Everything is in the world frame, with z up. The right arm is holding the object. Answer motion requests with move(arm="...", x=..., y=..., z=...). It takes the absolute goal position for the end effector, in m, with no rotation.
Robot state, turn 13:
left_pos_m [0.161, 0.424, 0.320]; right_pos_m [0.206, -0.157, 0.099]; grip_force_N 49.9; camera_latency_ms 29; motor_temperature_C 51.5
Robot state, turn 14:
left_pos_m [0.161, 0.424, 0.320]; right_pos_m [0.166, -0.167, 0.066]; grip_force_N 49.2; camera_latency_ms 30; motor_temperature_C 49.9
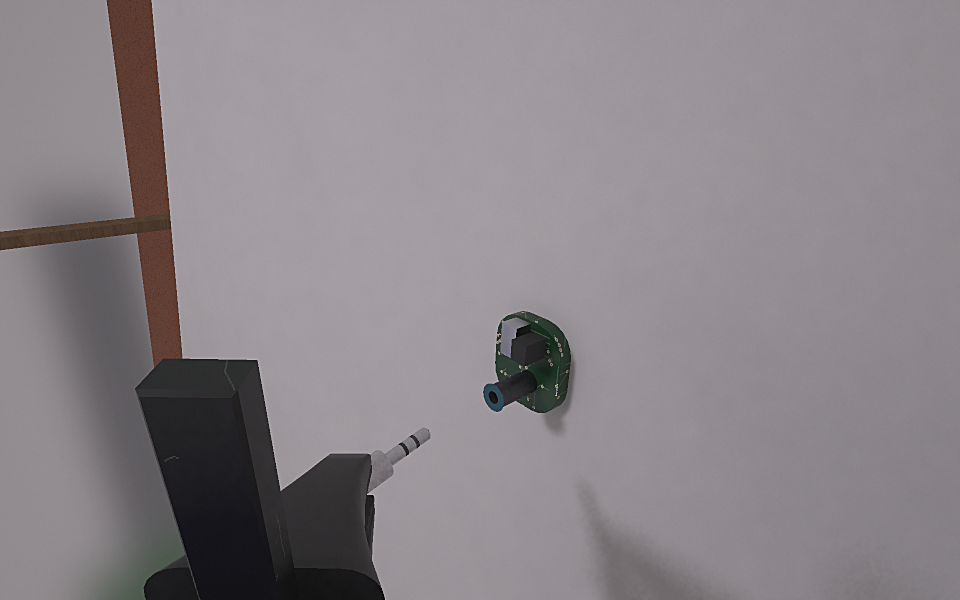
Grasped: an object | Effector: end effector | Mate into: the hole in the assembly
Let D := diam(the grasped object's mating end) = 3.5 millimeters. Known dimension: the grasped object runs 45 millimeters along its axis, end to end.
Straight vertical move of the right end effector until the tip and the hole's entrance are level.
move(arm="right", x=0.166, y=-0.167, z=0.040)
